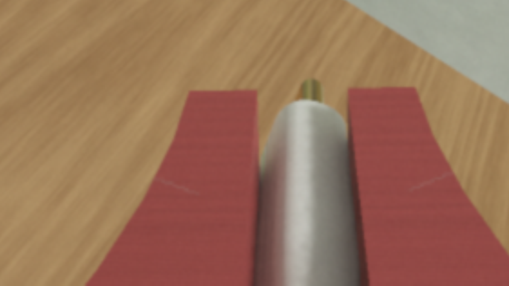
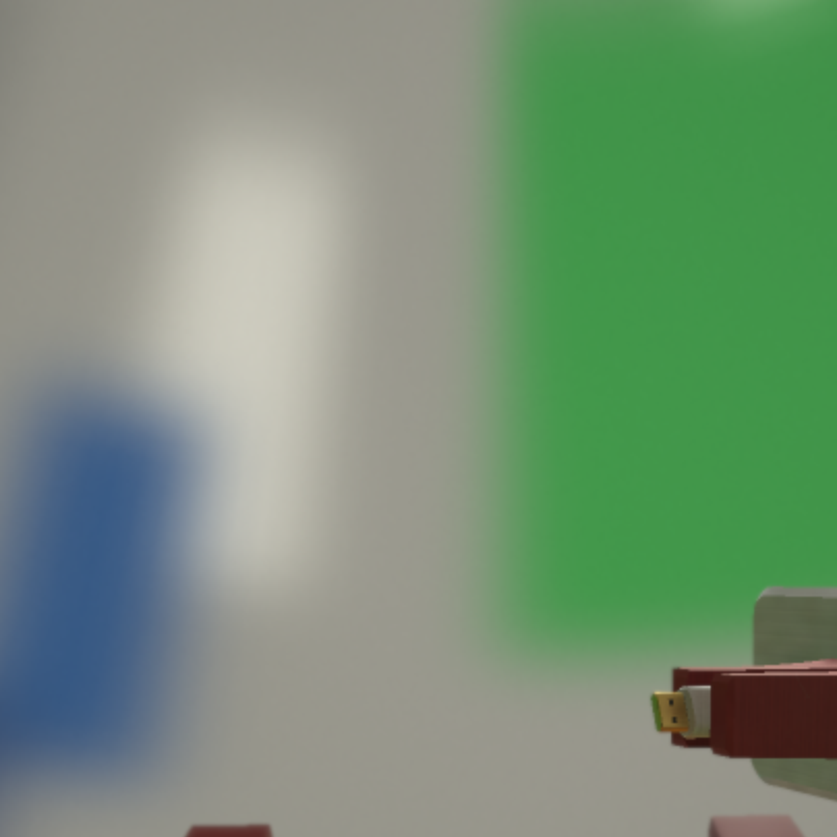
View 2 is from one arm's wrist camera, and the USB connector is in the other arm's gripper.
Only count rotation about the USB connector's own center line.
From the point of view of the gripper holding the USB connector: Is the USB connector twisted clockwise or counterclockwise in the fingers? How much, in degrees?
clockwise, 20.5 degrees
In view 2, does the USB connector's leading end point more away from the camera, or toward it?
toward
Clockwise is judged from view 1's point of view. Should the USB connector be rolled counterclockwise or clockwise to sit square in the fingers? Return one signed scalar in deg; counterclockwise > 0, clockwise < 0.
20.5
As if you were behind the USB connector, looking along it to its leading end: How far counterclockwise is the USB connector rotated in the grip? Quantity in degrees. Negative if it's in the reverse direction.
-20.5
